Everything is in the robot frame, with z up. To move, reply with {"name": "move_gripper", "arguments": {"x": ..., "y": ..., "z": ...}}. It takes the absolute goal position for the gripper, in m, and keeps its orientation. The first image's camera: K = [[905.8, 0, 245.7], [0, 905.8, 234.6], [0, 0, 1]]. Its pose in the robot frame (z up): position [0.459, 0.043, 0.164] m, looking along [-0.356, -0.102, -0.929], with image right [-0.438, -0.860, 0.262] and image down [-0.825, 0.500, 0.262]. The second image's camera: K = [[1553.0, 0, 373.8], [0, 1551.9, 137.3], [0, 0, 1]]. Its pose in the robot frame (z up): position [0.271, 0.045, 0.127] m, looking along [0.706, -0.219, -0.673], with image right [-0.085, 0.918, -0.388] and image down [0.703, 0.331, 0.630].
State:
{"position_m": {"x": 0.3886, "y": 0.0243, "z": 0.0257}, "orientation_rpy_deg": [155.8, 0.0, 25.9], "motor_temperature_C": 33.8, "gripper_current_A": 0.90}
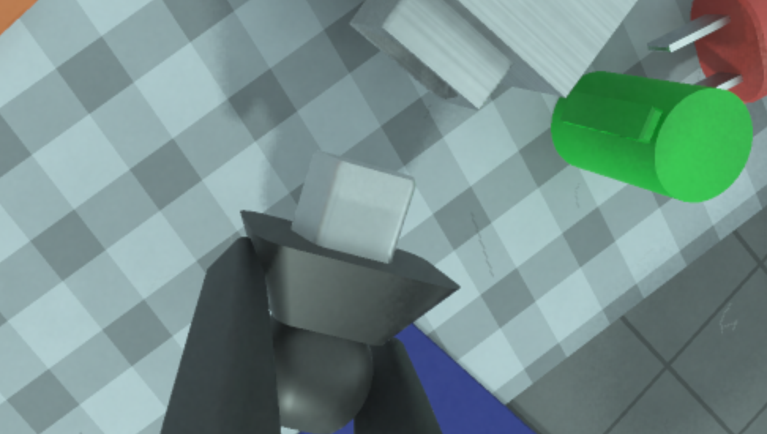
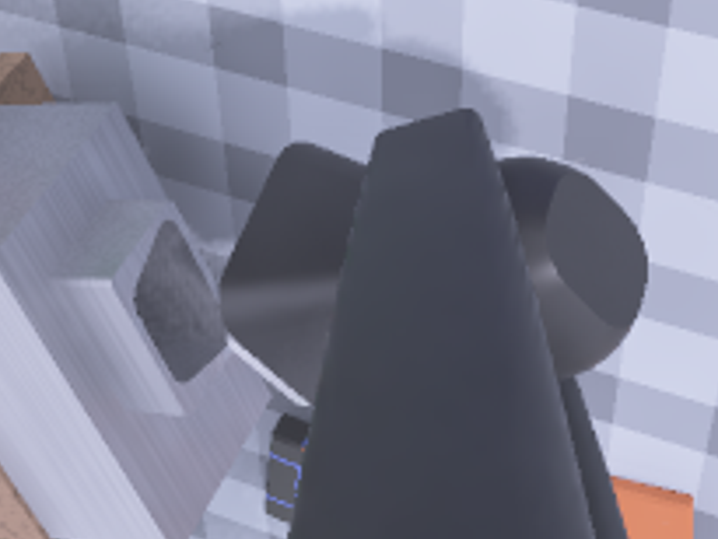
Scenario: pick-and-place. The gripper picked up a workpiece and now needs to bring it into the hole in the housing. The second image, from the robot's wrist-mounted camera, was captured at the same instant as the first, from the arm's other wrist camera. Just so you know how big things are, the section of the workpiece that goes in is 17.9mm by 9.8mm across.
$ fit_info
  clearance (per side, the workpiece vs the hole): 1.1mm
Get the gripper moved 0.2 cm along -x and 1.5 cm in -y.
{"name": "move_gripper", "arguments": {"x": 0.3866, "y": 0.0093, "z": 0.0257}}
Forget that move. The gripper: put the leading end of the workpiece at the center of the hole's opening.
{"name": "move_gripper", "arguments": {"x": 0.3981, "y": 0.0092, "z": 0.0200}}
